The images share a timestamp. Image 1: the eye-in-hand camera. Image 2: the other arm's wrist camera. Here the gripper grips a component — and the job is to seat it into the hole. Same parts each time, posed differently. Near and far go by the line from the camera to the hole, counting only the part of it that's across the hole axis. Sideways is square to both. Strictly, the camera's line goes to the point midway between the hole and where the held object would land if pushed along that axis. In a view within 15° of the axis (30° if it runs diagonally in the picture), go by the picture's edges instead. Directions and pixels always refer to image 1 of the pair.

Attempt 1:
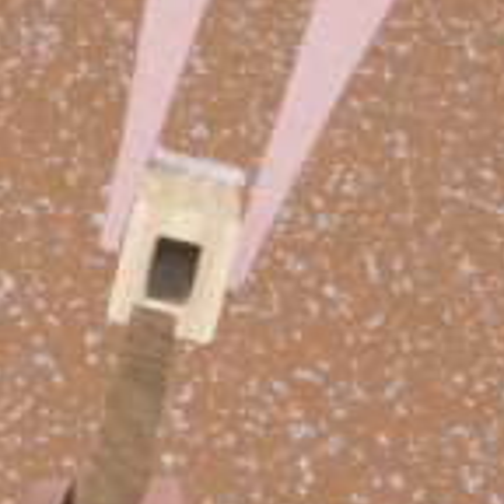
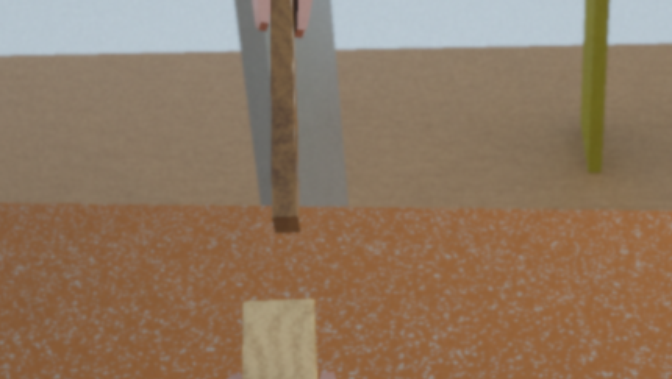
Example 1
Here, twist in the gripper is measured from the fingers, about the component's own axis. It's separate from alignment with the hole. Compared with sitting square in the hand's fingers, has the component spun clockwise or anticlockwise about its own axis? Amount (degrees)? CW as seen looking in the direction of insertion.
Clockwise, 18°

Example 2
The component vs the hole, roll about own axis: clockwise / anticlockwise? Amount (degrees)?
Clockwise, 3°

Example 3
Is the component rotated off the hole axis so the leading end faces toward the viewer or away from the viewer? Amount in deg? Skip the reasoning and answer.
0°

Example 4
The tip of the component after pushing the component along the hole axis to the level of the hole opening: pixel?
(157, 291)

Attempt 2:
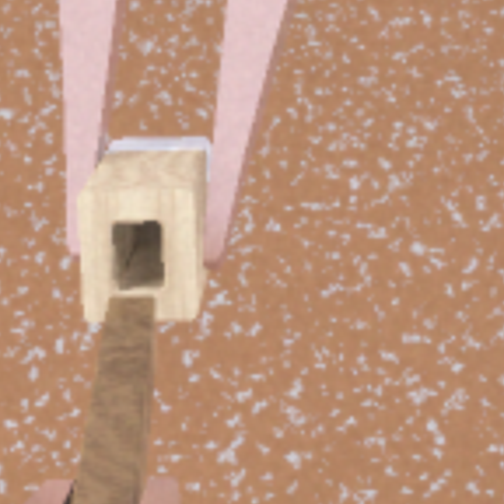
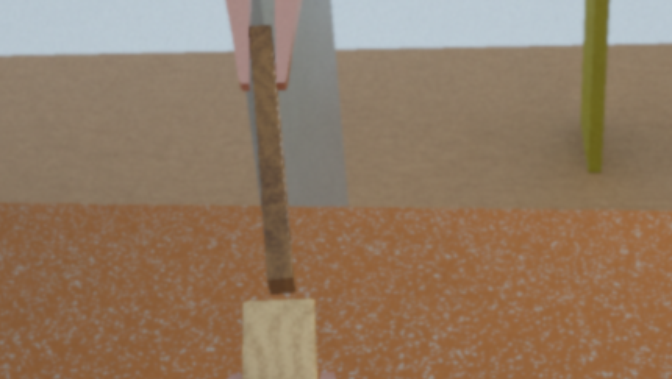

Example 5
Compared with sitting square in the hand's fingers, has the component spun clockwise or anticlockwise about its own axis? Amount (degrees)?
Clockwise, 1°

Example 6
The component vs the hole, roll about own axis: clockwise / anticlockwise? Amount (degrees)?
Clockwise, 2°

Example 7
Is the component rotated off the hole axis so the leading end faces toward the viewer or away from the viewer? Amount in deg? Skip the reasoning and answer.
0°

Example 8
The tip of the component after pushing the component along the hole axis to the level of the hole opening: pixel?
(139, 308)

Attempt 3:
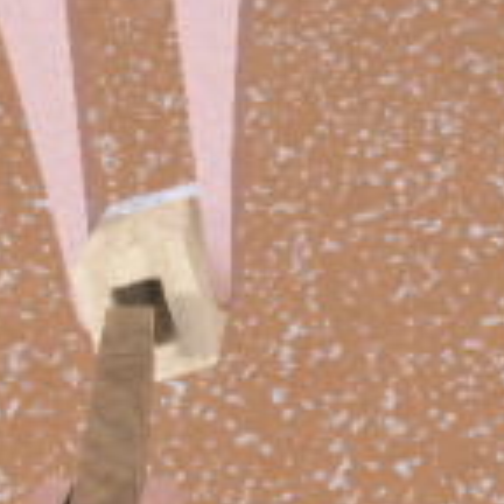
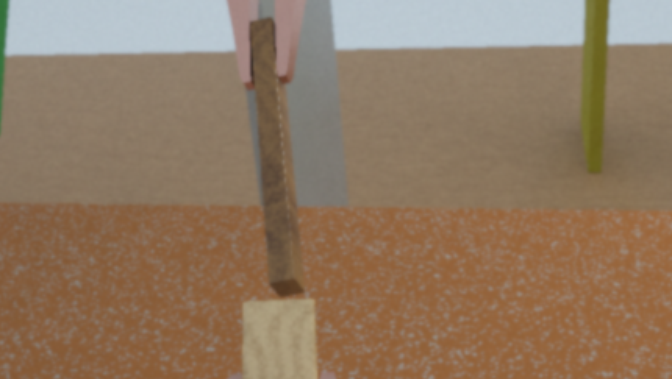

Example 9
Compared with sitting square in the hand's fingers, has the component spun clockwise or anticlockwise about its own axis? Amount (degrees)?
0°

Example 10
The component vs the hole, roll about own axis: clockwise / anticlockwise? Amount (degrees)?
Clockwise, 16°

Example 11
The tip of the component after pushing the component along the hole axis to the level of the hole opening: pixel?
(135, 325)
